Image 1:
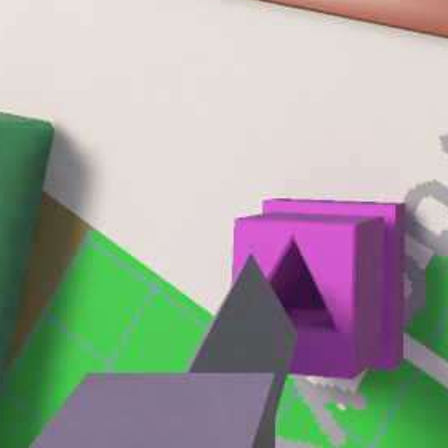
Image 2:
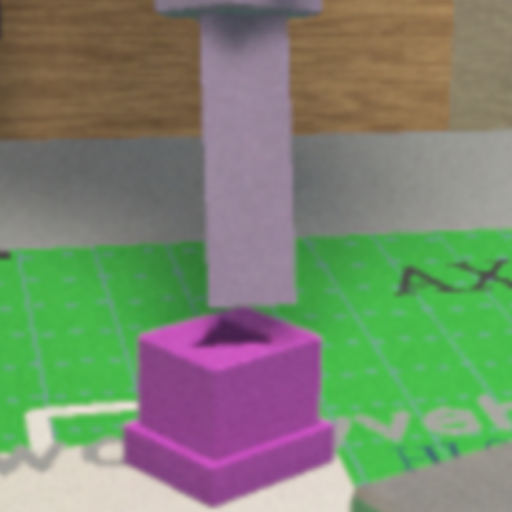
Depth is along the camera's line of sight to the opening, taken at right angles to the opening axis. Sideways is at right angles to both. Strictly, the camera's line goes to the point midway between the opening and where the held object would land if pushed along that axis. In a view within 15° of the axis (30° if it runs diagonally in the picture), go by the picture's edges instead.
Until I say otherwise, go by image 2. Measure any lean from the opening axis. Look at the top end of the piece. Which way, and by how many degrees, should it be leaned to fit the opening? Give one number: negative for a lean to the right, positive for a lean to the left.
-2°
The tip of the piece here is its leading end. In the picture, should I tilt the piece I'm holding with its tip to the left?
Yes
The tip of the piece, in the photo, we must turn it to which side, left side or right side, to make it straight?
left
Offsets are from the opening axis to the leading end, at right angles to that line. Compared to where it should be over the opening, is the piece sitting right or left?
right
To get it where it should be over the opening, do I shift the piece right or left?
left
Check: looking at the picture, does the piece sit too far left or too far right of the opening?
Too far right
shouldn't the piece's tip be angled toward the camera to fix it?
no
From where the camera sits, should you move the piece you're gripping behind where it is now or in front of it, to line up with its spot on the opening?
Behind
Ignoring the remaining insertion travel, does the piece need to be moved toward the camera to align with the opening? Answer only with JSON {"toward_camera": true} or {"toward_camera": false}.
{"toward_camera": false}
